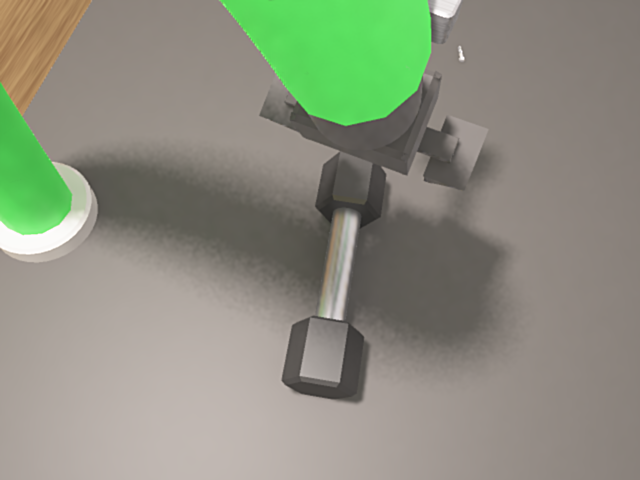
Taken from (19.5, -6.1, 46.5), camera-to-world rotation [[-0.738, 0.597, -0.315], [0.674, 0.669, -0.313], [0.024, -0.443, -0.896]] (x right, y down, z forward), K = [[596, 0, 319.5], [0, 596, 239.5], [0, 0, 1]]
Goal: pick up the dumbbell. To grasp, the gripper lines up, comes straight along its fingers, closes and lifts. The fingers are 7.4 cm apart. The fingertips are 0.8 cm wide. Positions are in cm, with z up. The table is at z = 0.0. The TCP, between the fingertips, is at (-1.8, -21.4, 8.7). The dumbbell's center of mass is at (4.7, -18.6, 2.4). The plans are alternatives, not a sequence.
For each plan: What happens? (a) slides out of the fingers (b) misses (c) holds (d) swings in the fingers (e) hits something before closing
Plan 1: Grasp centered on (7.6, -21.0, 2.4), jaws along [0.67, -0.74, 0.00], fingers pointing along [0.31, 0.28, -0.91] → e
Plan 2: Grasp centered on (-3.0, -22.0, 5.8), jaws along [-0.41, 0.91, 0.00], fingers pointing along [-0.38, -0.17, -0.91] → b
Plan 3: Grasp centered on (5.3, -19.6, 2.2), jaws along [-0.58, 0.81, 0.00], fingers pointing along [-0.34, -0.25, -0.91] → c
